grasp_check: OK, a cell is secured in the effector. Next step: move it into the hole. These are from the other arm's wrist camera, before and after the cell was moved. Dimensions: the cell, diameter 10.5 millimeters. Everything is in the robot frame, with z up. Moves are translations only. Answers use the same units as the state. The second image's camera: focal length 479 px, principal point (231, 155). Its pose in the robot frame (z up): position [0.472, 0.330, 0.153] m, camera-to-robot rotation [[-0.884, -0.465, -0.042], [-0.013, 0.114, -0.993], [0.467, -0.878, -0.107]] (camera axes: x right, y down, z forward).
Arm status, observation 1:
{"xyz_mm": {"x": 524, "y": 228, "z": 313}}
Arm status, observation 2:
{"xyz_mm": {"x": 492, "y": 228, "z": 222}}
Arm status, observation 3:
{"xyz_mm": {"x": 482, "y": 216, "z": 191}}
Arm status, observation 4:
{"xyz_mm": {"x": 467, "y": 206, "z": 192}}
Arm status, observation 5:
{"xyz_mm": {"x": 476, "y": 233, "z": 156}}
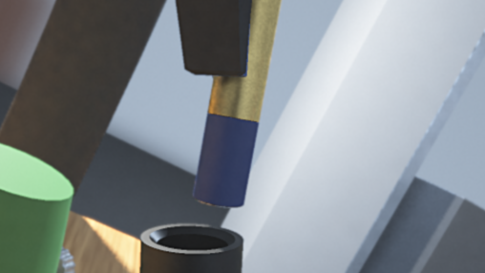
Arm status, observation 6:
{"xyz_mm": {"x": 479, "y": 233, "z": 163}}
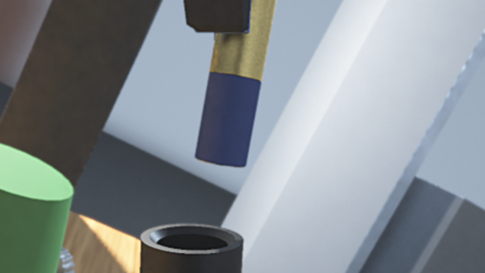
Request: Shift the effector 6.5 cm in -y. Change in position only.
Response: {"x": 0, "y": -65, "z": 0}
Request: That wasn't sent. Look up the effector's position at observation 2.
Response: {"x": 492, "y": 228, "z": 222}
